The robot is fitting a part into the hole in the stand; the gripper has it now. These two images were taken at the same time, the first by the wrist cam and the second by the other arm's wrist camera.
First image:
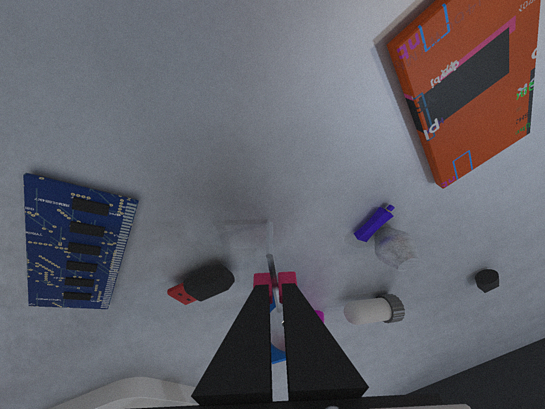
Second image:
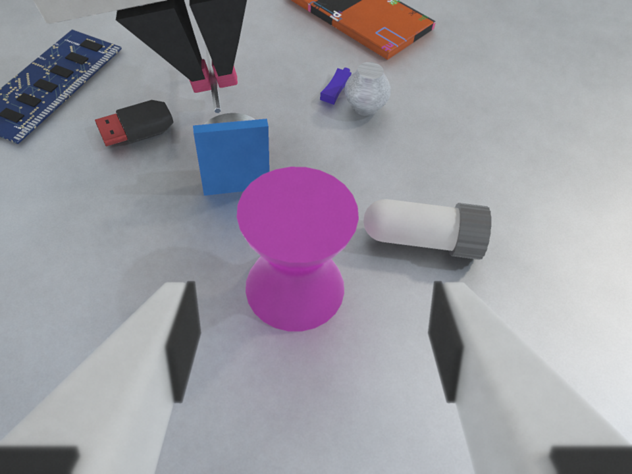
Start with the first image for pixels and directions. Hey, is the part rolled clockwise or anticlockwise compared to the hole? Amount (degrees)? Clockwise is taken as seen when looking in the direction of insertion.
Unclear from this view: probably between 39° clockwise and 2° anticlockwise. I'd look again from closer, or from another side.
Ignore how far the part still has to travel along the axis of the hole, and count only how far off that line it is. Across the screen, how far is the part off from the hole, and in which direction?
2.5 mm to the left
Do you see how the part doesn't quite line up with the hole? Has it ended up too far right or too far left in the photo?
It's ended up too far left.
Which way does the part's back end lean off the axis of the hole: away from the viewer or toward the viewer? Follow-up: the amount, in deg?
2° away
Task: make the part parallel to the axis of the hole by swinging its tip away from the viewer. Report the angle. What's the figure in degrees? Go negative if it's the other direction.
2
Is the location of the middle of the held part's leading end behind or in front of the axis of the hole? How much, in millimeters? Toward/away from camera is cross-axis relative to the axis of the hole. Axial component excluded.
0.1 mm in front
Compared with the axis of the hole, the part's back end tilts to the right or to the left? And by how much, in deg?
1° left
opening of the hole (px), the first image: [284, 323]
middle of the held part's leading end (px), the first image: [279, 310]
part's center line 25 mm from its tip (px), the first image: [275, 290]
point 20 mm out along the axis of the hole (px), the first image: [283, 311]
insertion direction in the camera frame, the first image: [0.09, 0.75, 0.65]
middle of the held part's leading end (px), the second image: [217, 110]
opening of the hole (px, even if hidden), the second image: [226, 141]
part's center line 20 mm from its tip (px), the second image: [214, 86]
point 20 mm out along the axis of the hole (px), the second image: [223, 113]
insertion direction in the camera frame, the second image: [0.18, 0.80, -0.57]
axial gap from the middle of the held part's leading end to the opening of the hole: 22.7 mm
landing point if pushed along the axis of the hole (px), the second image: [221, 142]
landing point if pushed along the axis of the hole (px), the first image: [281, 324]
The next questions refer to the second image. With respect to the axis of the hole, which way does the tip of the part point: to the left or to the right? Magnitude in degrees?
1° right
